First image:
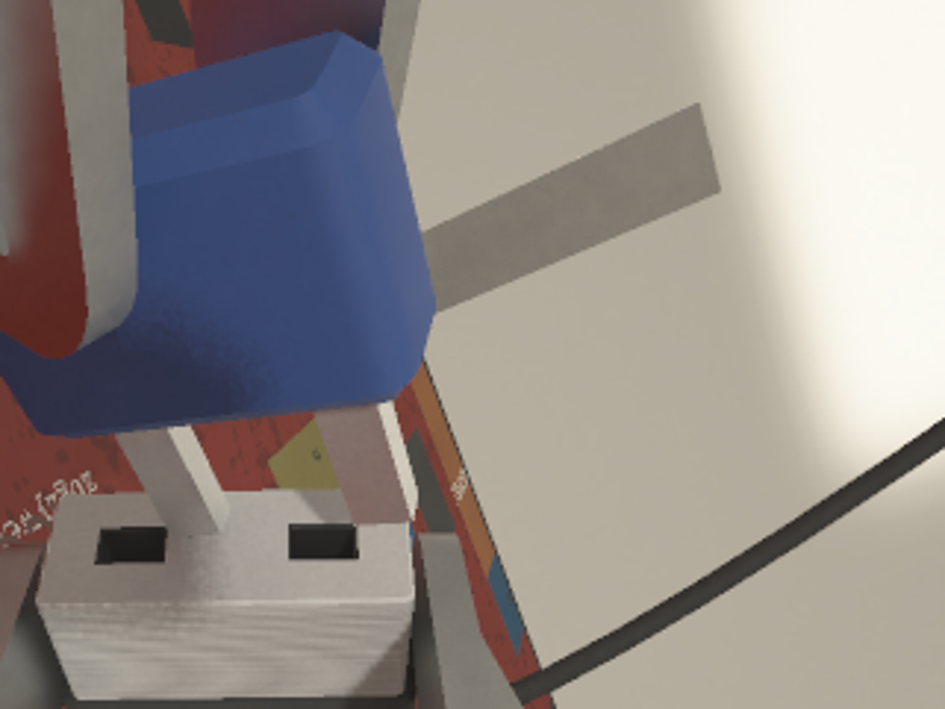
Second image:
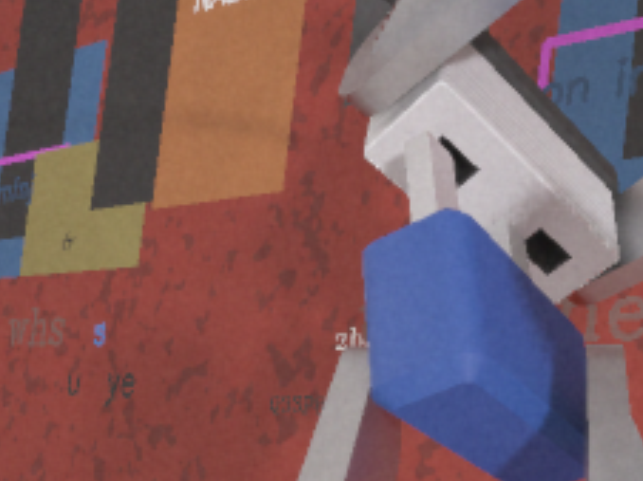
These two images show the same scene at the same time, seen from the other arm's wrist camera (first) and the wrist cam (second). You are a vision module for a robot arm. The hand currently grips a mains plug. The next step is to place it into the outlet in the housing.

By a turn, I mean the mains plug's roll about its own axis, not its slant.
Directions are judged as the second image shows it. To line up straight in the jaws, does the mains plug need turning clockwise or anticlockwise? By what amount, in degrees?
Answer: clockwise, 25°
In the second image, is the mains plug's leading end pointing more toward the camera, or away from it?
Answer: away
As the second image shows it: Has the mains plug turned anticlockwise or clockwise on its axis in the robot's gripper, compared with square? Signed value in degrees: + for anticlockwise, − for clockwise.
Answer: 25
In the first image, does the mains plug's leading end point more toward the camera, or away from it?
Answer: away
